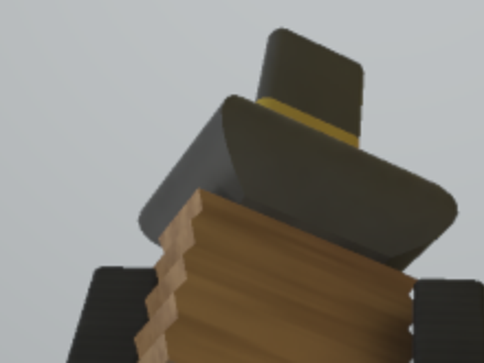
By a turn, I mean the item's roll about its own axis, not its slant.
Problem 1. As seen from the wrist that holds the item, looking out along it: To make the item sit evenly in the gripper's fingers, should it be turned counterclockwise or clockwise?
Counterclockwise
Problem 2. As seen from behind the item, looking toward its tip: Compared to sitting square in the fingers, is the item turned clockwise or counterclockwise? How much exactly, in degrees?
Clockwise, 31°
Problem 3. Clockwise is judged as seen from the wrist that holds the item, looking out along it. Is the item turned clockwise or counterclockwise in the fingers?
Clockwise
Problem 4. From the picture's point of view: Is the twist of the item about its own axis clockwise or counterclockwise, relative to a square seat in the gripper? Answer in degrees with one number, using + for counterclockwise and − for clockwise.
-31
